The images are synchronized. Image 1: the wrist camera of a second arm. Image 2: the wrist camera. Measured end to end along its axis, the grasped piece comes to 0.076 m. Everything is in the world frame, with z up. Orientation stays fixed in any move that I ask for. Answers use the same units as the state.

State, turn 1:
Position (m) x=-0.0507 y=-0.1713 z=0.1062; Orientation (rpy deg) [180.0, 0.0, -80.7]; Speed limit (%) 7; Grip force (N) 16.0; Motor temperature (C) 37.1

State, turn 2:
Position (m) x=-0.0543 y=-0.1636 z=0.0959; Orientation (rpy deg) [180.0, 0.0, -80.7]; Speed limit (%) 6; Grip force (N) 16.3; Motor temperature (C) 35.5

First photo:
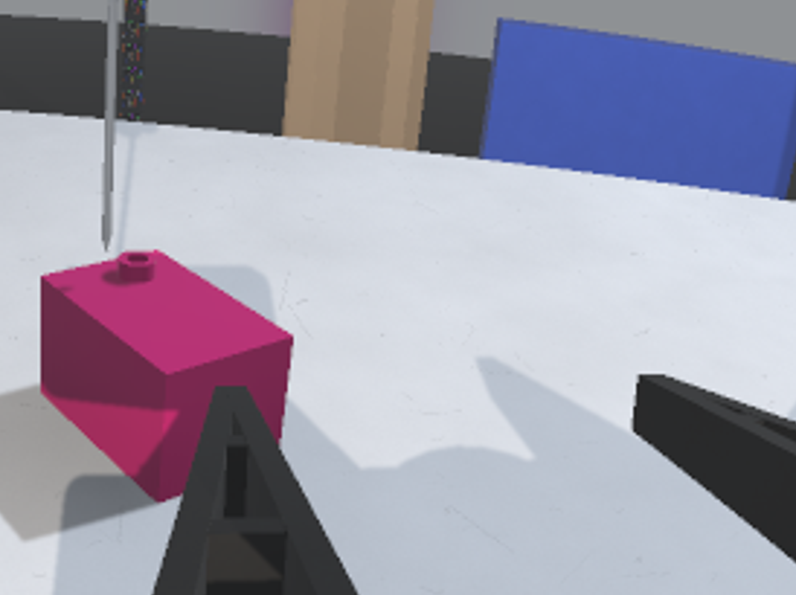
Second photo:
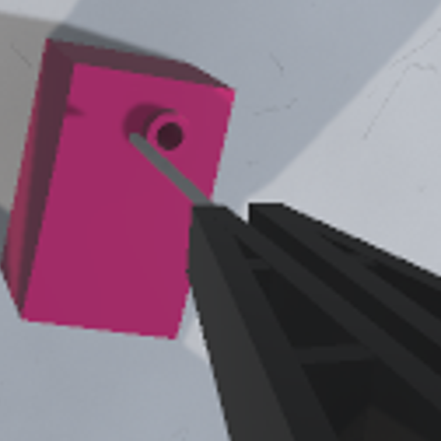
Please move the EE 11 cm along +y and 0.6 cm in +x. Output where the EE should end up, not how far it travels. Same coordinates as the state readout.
x=-0.0483 y=-0.0536 z=0.0959
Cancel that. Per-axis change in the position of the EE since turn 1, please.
x=-0.0036 y=0.0077 z=-0.0103
